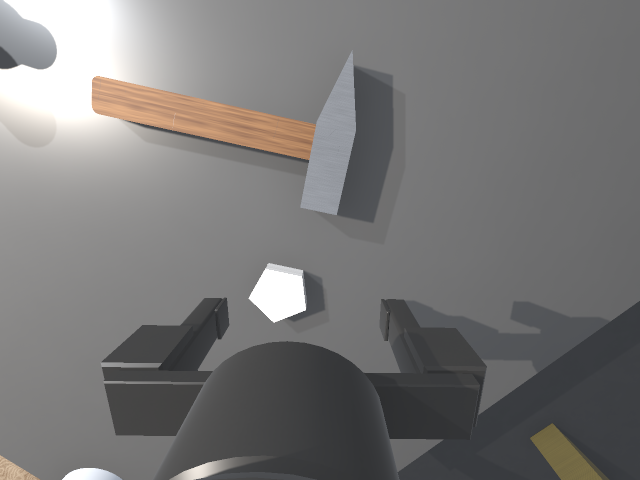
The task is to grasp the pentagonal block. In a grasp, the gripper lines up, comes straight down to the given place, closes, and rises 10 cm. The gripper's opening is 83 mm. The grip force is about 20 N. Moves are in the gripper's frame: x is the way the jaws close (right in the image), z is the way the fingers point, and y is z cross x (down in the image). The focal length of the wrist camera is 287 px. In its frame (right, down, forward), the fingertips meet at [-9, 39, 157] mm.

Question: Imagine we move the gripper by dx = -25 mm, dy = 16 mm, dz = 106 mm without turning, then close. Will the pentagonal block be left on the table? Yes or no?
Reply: No
